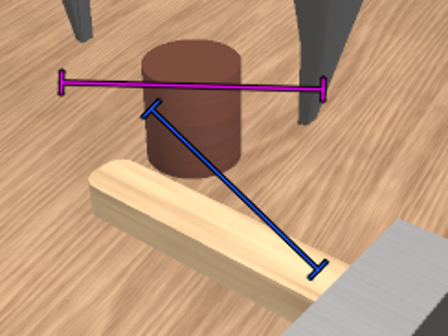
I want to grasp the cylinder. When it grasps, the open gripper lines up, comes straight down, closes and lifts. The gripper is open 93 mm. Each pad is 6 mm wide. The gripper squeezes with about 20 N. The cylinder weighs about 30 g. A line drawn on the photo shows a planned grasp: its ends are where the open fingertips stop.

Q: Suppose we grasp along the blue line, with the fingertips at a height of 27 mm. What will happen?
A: A finger hits the cylinder on the way in.
